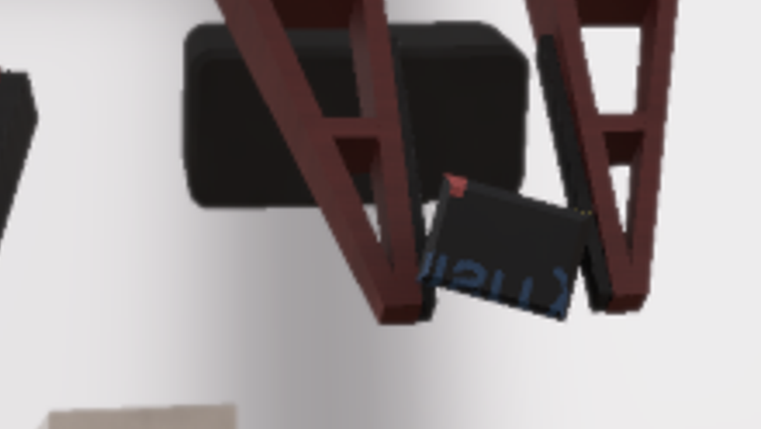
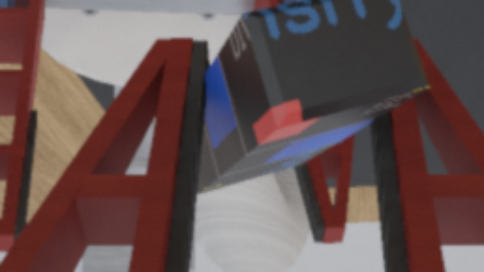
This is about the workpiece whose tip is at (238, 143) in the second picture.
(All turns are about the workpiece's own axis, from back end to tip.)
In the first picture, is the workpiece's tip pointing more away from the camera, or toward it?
toward
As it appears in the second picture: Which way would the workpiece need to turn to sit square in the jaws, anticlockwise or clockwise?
clockwise
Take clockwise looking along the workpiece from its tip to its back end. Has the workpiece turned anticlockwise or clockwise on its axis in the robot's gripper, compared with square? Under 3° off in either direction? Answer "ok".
clockwise
